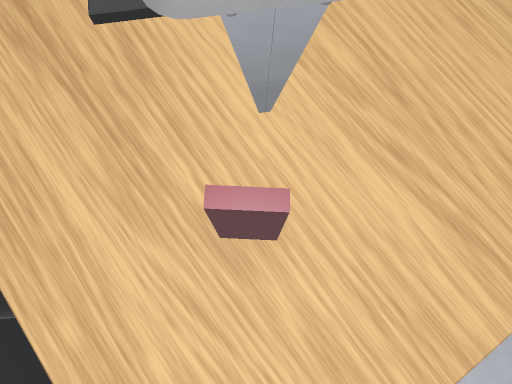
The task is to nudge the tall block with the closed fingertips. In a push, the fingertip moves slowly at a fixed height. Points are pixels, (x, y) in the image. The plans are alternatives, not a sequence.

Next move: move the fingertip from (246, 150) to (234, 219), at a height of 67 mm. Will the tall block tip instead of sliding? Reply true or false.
true

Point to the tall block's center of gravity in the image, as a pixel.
(248, 218)

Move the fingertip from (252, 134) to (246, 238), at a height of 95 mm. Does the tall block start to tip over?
Yes
